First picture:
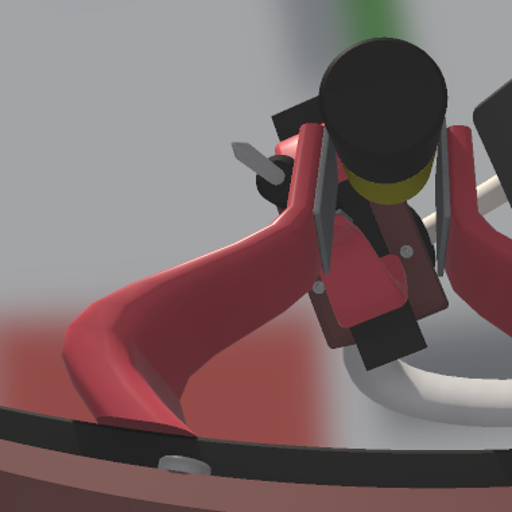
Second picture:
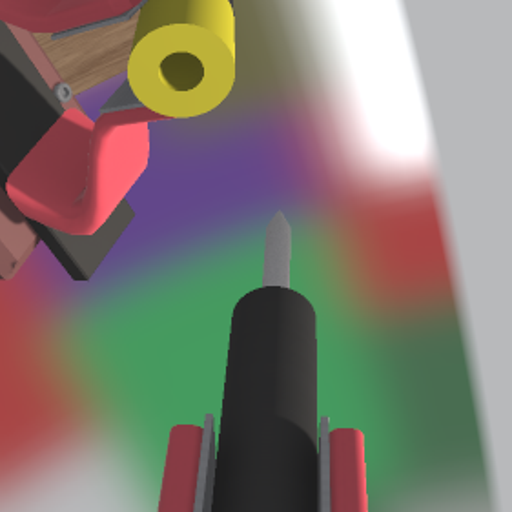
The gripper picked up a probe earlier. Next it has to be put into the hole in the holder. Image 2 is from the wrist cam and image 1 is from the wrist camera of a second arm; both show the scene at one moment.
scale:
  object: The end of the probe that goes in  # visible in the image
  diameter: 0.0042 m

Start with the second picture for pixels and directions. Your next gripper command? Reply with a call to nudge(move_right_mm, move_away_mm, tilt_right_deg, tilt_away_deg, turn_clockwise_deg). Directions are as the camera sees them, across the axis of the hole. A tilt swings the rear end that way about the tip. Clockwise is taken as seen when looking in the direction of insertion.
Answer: nudge(-15.6, -27.3, 5, 5, 0)
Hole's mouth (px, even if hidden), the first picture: x=388, y=161
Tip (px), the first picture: x=232, y=143
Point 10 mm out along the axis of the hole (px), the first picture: x=389, y=171
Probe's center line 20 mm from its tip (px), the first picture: x=264, y=167
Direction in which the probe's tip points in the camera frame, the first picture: [-0.13, -0.23, -0.97]
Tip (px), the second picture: x=279, y=212
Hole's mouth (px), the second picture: x=181, y=71
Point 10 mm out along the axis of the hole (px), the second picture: x=178, y=100
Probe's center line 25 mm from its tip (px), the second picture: x=275, y=293
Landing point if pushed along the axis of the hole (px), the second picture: x=279, y=208
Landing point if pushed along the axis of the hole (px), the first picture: x=230, y=142

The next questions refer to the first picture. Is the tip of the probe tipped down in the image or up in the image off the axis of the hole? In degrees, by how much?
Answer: 2° up

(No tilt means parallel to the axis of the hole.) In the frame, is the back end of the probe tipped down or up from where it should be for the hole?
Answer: down
